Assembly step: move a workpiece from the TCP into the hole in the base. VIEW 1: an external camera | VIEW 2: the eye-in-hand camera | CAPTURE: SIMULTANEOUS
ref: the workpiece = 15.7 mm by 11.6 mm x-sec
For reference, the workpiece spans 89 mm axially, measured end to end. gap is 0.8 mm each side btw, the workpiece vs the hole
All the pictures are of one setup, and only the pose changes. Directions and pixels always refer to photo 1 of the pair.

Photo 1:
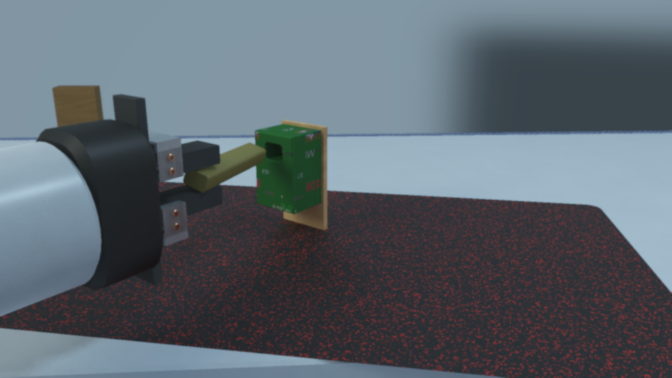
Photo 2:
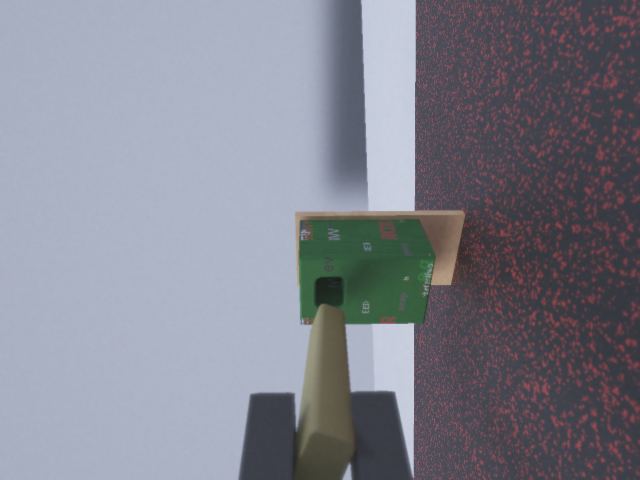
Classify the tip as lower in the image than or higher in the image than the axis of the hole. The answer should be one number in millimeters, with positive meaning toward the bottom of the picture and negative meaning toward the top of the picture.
-3
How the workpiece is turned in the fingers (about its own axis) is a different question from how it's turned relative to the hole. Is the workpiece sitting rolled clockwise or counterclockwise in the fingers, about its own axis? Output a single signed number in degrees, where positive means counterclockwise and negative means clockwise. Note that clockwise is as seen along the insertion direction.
-20.5
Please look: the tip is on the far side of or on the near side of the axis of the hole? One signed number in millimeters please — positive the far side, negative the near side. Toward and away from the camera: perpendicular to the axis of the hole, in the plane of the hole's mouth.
4
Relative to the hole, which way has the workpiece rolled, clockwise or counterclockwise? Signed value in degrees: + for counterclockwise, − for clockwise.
-19.9
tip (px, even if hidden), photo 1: (255, 152)
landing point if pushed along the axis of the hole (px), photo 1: (268, 149)

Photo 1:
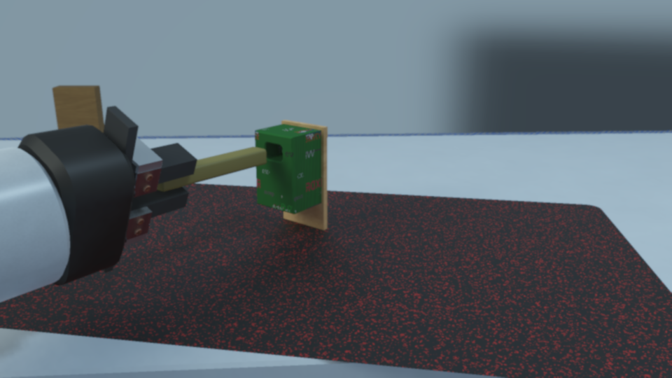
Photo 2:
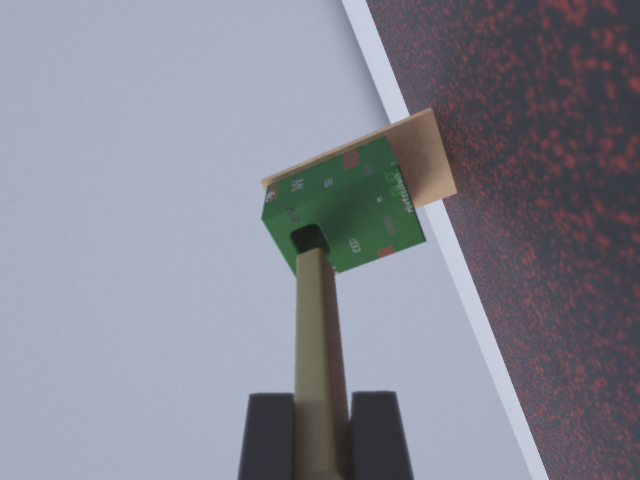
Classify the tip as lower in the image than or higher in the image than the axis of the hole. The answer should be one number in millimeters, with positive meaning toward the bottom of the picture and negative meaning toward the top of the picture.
-1
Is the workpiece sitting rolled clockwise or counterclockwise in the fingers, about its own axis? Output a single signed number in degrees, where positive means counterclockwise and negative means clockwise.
24.2
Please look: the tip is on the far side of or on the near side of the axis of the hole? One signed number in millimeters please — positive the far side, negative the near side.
4
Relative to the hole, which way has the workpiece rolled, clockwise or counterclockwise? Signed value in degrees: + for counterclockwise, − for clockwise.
0.3
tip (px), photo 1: (259, 155)
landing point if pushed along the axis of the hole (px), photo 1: (270, 152)

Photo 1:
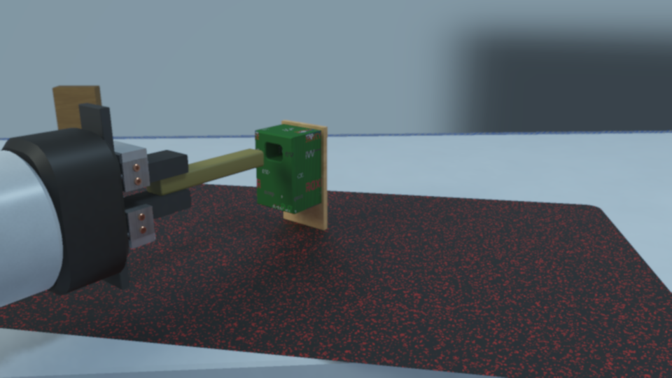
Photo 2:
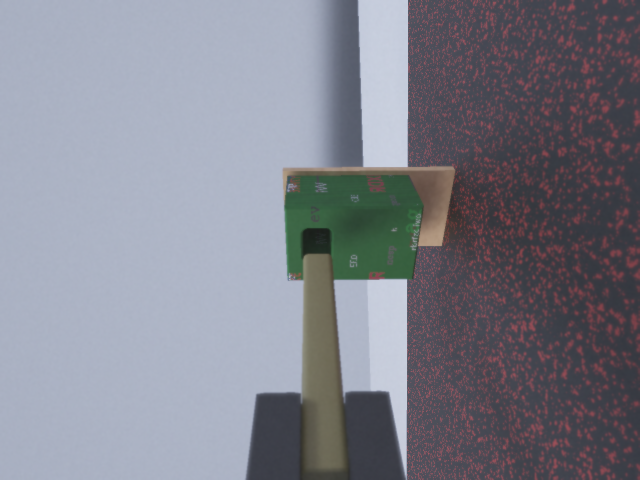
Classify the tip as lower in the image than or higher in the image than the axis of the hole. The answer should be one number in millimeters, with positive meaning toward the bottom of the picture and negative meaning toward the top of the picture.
0
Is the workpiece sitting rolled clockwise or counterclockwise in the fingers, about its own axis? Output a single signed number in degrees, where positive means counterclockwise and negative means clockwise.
0.0
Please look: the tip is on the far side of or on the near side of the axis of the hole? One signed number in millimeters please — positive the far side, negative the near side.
0
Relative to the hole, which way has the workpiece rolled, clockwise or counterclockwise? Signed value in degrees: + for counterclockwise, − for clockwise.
0.0
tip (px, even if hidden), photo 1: (256, 157)
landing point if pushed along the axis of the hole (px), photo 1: (273, 152)

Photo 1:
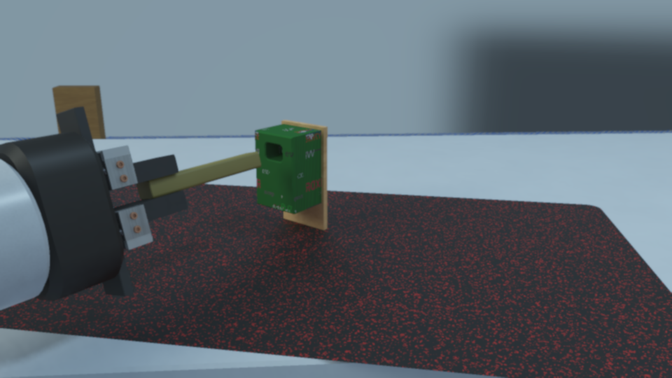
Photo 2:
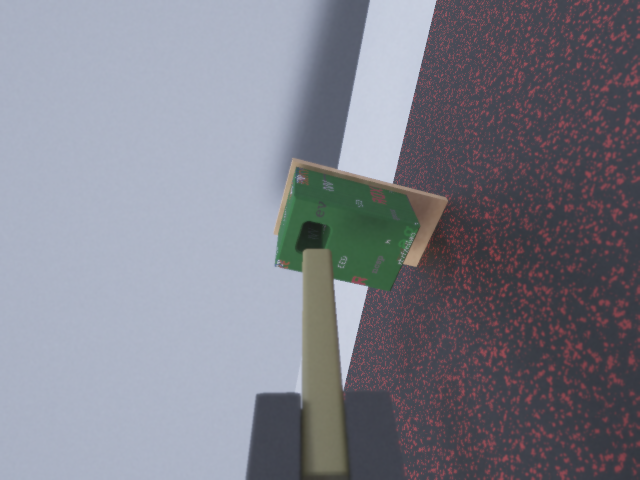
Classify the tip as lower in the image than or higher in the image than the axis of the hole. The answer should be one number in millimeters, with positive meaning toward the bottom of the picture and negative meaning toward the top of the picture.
1
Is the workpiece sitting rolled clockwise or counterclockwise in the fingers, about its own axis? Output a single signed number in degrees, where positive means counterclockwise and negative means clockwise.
-0.5
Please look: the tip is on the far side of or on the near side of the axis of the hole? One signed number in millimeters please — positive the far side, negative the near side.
-4
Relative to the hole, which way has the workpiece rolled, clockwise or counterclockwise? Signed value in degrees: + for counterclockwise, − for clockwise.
15.1
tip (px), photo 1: (253, 160)
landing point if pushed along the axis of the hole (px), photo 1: (277, 153)

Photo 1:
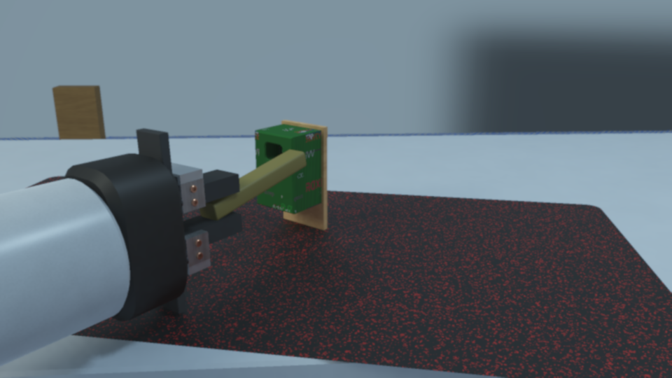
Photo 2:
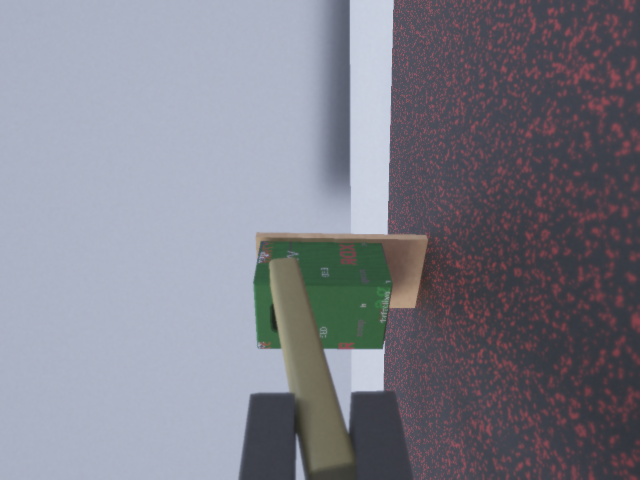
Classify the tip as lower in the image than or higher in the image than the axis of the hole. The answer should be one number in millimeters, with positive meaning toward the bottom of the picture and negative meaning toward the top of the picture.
9
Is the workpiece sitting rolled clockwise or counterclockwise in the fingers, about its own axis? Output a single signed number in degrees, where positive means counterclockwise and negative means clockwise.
-0.8
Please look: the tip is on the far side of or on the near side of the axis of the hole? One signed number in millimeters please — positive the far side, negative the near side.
-25
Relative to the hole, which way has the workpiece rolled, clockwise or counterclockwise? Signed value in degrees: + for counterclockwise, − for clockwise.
0.7
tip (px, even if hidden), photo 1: (297, 157)
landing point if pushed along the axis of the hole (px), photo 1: (300, 157)
